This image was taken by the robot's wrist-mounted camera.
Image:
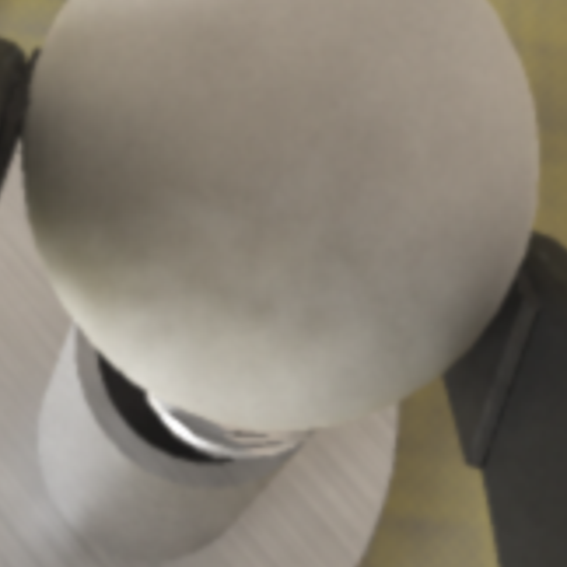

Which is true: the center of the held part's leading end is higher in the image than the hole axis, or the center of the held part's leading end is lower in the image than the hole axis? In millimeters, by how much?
1.7 mm lower

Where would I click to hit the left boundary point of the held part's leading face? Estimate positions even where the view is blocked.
(142, 346)

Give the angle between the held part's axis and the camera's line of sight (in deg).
18

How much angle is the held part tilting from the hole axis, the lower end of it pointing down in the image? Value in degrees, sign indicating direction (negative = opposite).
3

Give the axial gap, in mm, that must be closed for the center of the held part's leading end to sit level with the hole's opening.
6.2 mm

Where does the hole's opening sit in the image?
(205, 344)

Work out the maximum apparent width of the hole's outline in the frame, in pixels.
232

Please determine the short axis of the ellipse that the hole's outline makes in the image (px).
214

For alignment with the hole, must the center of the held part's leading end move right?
no

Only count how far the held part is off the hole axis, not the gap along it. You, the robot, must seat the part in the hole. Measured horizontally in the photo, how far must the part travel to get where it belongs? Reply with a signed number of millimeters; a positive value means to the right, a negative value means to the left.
-3.4 mm

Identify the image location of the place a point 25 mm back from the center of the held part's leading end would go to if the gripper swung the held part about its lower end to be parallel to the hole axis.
(286, 280)

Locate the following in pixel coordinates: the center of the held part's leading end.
(242, 346)

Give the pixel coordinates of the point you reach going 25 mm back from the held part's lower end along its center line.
(256, 268)
